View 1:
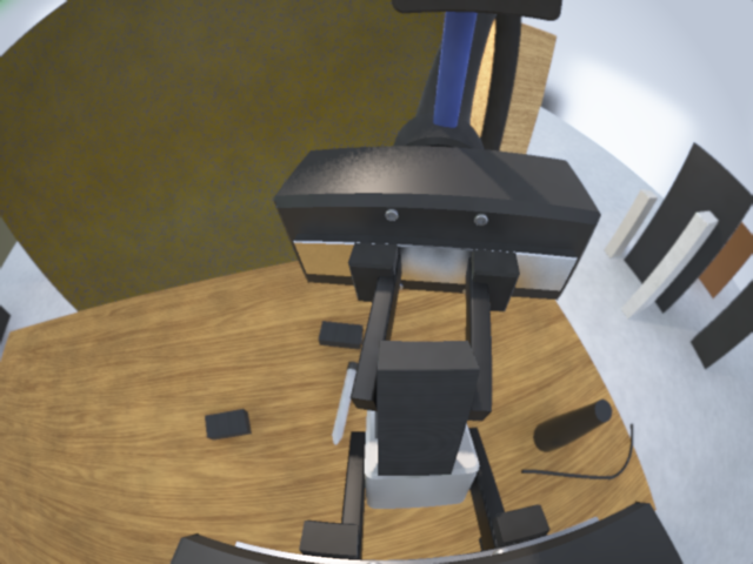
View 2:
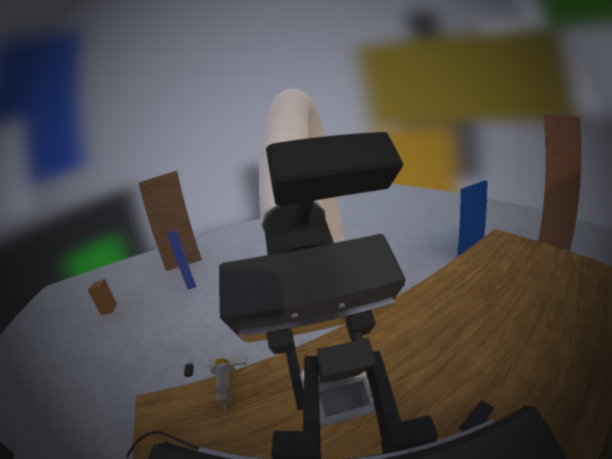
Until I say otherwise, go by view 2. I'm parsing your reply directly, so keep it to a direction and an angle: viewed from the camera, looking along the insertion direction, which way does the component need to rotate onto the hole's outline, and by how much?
counterclockwise 2°
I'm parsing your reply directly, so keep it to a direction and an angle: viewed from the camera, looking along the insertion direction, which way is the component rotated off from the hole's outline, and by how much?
clockwise 2°
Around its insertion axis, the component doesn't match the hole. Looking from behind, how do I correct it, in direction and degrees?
Counter-clockwise by 2°
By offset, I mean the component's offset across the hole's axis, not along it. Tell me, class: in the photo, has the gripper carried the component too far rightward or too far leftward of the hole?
It has carried it too far leftward.
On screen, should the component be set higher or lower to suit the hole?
lower
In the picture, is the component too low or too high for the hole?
It's too high in the picture.
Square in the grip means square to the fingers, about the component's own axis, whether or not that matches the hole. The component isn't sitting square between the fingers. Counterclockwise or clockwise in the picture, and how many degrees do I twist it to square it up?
Clockwise, 9°
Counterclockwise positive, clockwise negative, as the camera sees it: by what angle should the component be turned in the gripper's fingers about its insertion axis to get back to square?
-9°
